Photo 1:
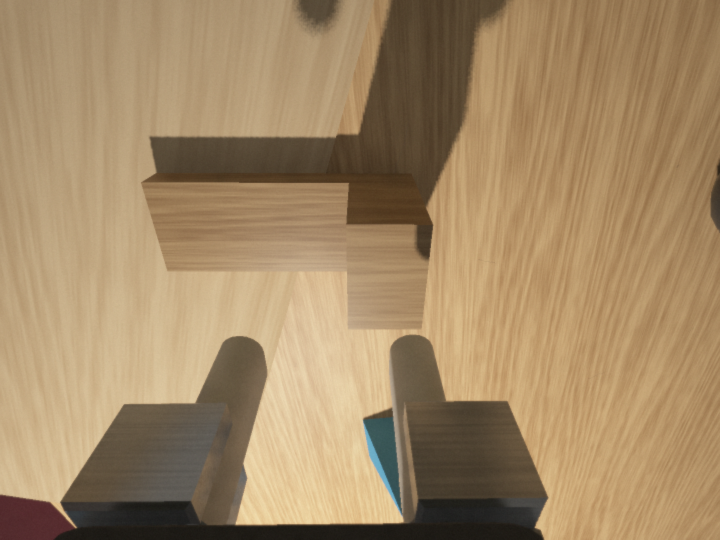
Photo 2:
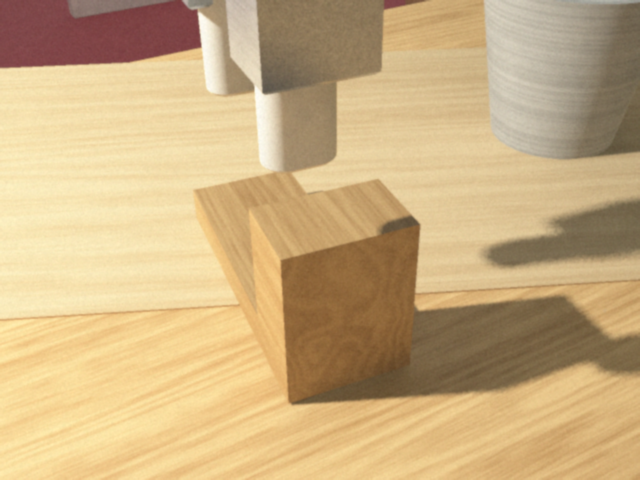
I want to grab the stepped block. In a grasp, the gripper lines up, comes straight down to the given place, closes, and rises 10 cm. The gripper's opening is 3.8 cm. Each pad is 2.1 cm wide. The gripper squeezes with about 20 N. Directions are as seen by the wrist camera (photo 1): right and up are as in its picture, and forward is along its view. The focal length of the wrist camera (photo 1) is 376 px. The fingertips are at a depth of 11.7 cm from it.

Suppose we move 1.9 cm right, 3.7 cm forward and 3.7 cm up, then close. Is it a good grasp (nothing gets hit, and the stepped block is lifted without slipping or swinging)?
Yes

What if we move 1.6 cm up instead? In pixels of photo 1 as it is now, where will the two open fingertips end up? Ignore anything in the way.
[266, 308] and [388, 307]

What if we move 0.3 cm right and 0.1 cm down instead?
[276, 362] and [398, 361]

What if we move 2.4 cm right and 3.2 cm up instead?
[344, 256] and [466, 255]

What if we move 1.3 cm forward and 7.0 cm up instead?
[276, 148] and [385, 147]
